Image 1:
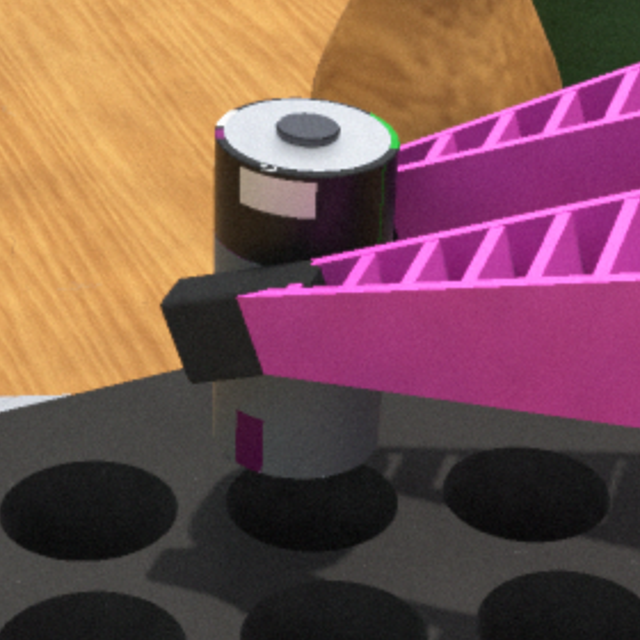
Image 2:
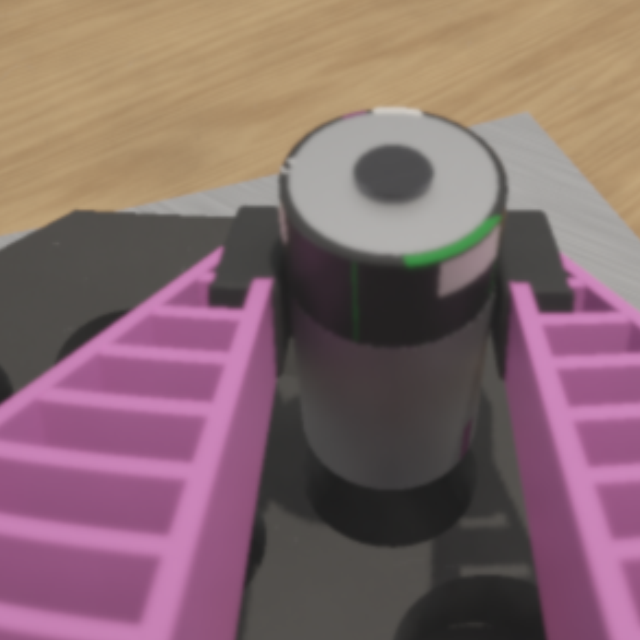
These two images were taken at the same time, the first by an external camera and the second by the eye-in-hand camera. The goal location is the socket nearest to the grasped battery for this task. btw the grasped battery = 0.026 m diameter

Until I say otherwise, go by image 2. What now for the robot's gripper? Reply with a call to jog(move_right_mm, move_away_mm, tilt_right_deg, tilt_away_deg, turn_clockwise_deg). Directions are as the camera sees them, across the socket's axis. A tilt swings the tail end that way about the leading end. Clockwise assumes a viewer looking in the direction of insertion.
jog(0.1, -2.8, 0, 2, 0)
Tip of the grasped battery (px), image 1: [295, 433]
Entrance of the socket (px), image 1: [312, 501]
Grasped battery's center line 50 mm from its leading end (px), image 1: [307, 134]
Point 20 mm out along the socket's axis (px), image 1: [313, 394]
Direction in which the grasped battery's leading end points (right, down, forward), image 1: [-0.10, 0.77, 0.63]
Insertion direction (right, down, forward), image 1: [-0.07, 0.77, 0.63]
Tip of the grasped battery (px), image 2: [389, 416]
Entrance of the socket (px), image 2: [389, 471]
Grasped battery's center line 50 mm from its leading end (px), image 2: [393, 177]
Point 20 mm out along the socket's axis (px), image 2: [390, 402]
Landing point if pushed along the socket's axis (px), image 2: [389, 457]
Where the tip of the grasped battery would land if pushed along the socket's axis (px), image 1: [295, 498]
